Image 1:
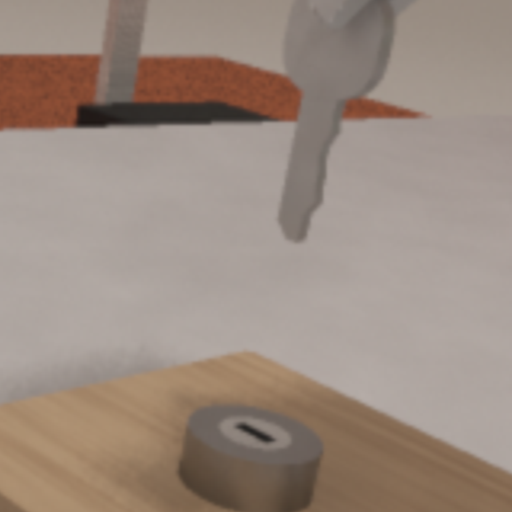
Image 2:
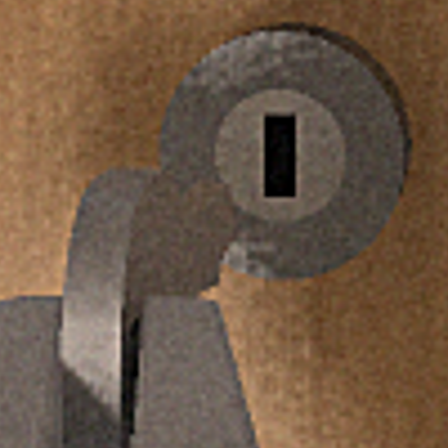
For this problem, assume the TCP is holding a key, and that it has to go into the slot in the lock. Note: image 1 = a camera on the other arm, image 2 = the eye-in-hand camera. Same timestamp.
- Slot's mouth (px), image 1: (255, 433)
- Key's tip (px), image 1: (295, 240)
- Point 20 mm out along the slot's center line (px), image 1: (275, 337)
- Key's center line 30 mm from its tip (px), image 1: (329, 77)
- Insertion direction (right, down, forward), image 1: [-0.11, 0.93, 0.34]
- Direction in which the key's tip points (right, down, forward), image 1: [-0.11, 0.93, 0.34]
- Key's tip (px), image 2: (219, 223)
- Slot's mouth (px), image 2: (280, 155)
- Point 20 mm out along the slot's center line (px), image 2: (252, 186)
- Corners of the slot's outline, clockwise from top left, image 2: (265, 114), (296, 115), (295, 196), (264, 195)
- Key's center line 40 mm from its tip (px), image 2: (114, 341)
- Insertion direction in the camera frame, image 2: [0.14, 0.03, 0.99]
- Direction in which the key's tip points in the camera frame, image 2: [0.14, 0.03, 0.99]
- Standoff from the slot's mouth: 39.2 mm
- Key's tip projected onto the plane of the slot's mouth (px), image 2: (280, 154)
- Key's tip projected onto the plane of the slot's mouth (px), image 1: (254, 432)
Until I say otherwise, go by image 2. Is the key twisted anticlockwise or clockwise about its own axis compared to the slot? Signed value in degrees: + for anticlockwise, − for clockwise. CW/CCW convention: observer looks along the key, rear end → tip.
0
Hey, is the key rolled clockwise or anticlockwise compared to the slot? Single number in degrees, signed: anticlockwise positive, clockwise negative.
0
